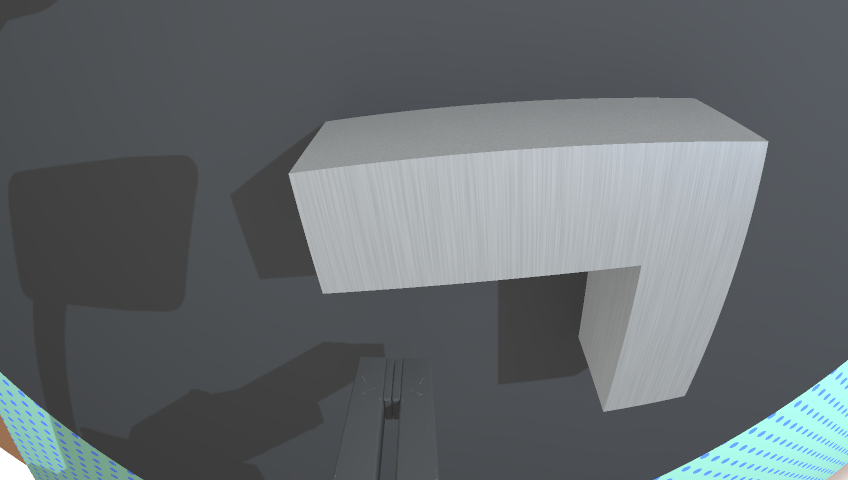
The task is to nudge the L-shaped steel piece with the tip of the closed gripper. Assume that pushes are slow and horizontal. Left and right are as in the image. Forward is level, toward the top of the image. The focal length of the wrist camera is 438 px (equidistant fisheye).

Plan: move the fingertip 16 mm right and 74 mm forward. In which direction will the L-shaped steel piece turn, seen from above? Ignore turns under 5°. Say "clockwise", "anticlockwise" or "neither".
clockwise

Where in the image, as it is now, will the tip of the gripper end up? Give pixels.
(459, 123)

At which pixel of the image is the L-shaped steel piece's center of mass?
(585, 231)
